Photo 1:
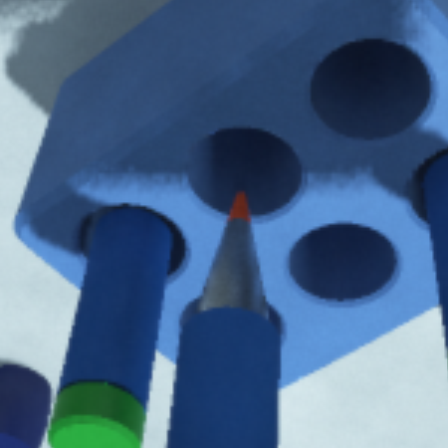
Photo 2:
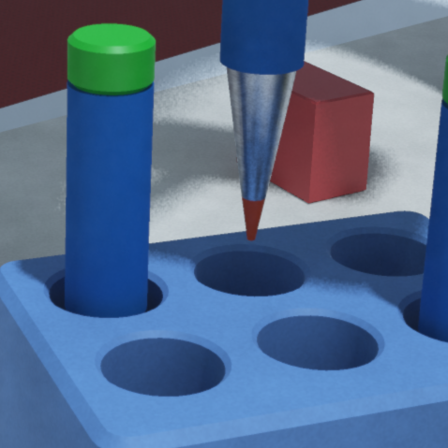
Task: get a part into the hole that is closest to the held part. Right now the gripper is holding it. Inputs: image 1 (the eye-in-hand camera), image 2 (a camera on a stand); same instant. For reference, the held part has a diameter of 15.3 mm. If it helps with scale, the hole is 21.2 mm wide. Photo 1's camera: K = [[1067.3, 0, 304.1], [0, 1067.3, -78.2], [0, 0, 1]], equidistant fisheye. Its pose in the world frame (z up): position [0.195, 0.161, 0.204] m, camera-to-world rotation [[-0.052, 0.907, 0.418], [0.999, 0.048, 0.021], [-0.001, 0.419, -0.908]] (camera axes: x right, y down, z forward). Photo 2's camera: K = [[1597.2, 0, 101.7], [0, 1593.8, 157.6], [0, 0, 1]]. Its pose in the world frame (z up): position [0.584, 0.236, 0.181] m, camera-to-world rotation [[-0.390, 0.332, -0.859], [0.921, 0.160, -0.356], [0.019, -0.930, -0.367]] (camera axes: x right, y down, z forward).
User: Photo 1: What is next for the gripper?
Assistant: It's lined up and straight, so guide it straight in.

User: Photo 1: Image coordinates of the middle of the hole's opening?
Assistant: (244, 177)

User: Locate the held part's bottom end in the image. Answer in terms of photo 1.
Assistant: (241, 195)

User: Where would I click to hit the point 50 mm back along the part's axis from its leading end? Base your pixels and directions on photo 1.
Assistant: (224, 414)

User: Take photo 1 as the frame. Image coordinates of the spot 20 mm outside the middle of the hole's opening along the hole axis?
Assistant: (238, 250)

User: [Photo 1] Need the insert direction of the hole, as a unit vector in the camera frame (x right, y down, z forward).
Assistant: [0.00, -0.42, 0.91]

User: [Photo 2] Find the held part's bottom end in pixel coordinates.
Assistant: (251, 239)

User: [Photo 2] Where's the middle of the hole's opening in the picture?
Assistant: (249, 269)

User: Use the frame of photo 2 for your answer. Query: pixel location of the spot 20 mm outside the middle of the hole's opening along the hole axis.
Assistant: (255, 172)

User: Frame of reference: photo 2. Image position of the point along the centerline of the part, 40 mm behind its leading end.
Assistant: (263, 37)

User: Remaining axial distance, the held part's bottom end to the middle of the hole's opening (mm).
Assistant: 6.1 mm

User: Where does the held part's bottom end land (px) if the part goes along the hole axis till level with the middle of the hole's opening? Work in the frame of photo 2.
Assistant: (249, 267)

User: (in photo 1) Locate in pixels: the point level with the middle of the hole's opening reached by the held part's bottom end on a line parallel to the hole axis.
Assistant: (242, 174)

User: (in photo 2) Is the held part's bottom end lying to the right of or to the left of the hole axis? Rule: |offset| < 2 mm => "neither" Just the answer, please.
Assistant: neither
